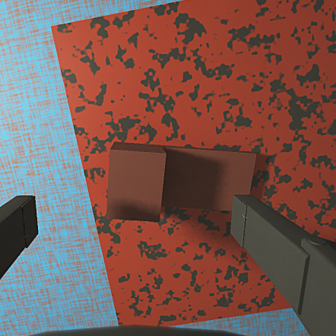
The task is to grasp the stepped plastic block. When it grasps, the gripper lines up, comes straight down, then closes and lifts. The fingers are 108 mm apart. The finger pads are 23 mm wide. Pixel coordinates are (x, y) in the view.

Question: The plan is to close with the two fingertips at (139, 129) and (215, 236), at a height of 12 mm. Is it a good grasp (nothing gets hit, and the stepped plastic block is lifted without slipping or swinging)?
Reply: No.
